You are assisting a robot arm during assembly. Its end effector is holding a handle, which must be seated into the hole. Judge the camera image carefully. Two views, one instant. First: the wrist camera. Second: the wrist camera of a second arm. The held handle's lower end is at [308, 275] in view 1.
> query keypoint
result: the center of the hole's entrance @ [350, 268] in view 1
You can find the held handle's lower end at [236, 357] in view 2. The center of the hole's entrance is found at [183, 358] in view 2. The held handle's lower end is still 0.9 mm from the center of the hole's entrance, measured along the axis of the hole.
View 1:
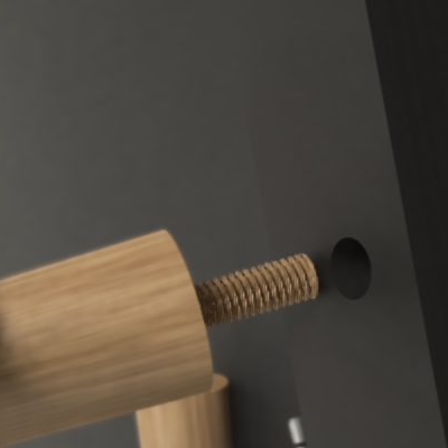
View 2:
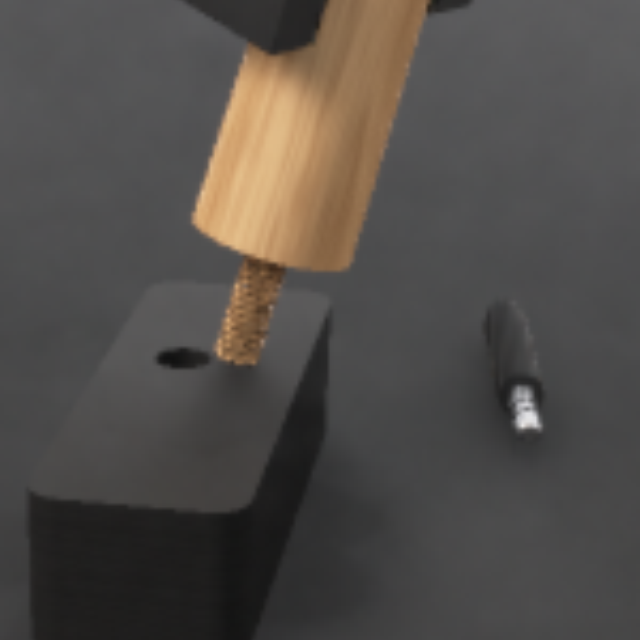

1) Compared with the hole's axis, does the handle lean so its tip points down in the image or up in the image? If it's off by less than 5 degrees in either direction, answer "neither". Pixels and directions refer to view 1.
Up
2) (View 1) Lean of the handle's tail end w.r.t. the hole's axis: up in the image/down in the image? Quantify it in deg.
Down, 6 degrees
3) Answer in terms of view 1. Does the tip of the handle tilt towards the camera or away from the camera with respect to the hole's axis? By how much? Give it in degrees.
Towards, 14 degrees
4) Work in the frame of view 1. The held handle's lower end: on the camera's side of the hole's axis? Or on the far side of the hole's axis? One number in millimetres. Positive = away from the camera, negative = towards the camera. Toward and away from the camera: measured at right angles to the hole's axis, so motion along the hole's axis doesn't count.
7
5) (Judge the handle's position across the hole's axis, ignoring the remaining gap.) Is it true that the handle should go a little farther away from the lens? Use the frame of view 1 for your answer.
No
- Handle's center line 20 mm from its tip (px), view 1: [154, 319]
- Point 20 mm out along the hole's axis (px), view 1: [193, 296]
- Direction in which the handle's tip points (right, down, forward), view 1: [0.96, -0.28, 0.03]
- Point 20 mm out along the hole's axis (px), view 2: [184, 210]
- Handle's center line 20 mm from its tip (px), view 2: [280, 211]
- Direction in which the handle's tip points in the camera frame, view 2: [-0.26, 0.87, 0.42]
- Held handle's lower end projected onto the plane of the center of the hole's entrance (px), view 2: [235, 363]
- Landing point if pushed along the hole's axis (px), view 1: [314, 274]
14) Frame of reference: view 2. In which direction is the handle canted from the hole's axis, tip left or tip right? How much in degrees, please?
Left, 15 degrees
